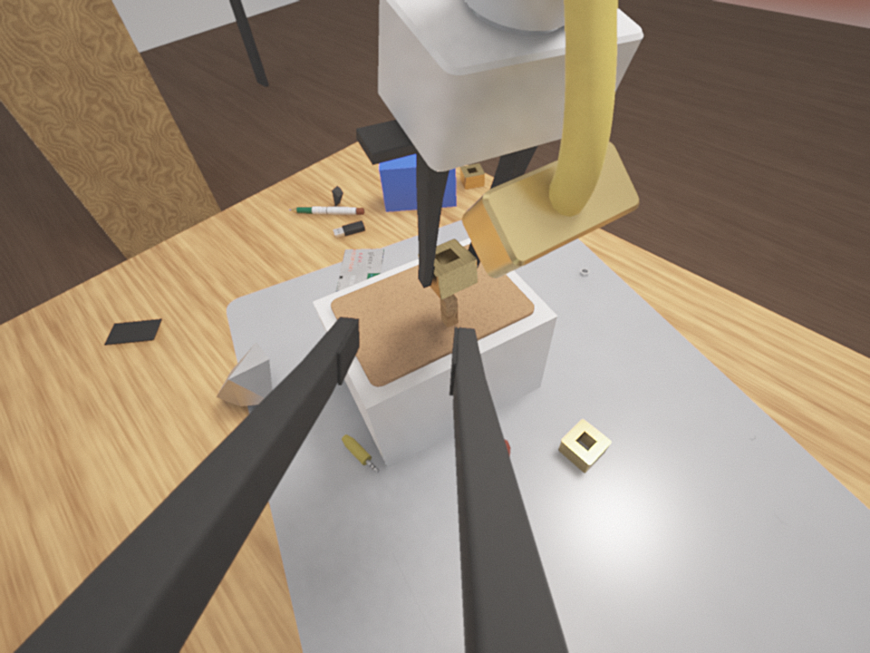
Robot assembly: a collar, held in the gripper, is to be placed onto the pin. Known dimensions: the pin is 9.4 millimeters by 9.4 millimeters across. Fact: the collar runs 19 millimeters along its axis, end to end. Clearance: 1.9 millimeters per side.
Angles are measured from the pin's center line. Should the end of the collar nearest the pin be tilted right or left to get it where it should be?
left

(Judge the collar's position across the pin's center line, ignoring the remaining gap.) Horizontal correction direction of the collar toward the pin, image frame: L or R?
L

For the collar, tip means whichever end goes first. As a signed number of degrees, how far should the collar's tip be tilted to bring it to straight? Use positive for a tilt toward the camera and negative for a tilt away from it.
-5°

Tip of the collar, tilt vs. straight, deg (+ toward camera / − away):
5°

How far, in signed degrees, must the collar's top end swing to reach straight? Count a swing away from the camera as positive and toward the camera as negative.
-5°
